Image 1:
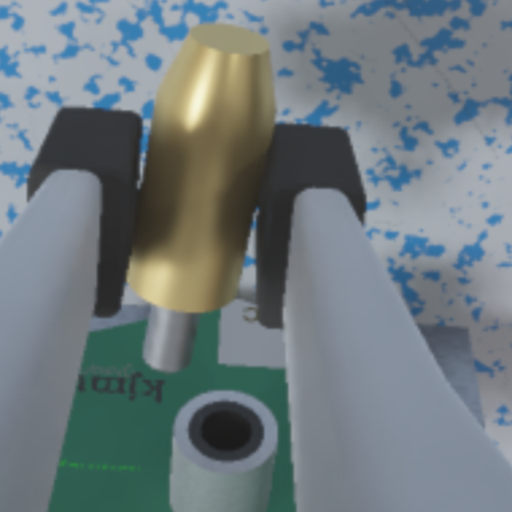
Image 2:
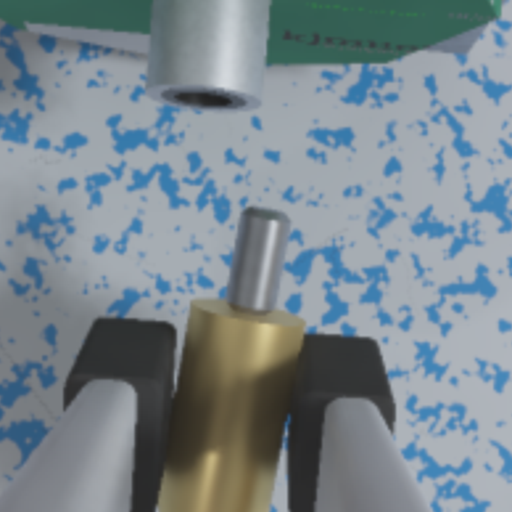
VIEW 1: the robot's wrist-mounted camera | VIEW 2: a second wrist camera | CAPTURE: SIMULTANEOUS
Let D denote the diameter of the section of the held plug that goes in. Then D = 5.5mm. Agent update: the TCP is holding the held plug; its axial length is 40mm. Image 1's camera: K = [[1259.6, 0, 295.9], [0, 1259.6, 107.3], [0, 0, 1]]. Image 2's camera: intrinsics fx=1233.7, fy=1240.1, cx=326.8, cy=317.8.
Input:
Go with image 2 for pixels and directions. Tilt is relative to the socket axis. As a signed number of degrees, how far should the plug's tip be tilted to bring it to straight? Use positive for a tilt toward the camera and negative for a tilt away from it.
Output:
-12°

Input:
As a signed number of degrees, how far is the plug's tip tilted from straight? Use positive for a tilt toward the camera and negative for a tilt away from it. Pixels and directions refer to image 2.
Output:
+12°

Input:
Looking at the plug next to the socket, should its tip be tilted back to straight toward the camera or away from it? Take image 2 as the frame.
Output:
Its tip should be tilted back away from the camera.

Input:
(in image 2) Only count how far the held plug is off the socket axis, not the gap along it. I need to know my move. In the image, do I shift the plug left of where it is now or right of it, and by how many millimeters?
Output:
Left of it, 8 mm

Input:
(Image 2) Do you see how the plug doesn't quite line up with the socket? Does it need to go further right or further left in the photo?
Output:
It needs to go further left.

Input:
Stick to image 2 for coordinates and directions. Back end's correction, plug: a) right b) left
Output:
a

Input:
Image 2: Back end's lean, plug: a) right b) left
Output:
b
